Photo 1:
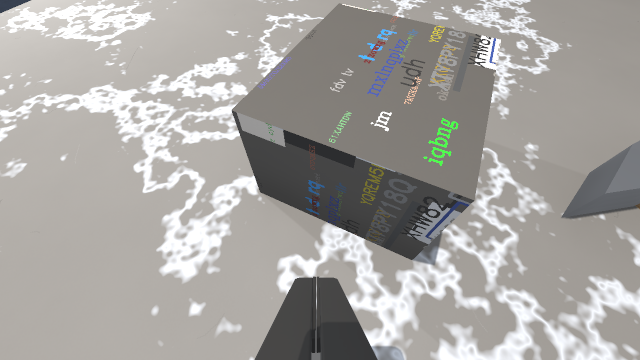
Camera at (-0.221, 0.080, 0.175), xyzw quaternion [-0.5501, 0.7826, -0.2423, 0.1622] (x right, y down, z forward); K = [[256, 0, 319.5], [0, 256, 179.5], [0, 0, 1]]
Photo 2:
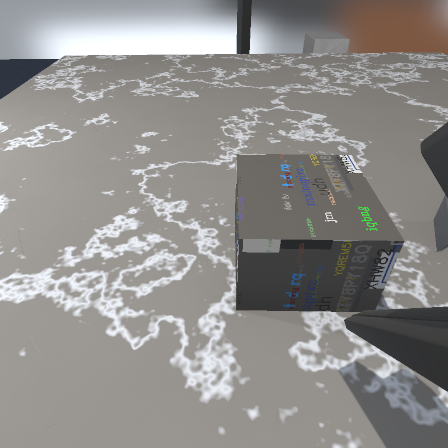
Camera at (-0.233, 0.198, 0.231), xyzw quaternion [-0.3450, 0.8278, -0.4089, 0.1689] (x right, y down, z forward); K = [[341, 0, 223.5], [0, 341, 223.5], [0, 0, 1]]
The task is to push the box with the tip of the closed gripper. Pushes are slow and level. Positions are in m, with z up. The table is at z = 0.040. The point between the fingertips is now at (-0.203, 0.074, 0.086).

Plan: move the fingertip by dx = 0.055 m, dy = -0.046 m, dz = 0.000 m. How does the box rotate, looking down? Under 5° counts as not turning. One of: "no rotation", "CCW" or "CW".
no rotation

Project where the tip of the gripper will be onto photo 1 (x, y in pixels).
(368, 134)

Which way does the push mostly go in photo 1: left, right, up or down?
up
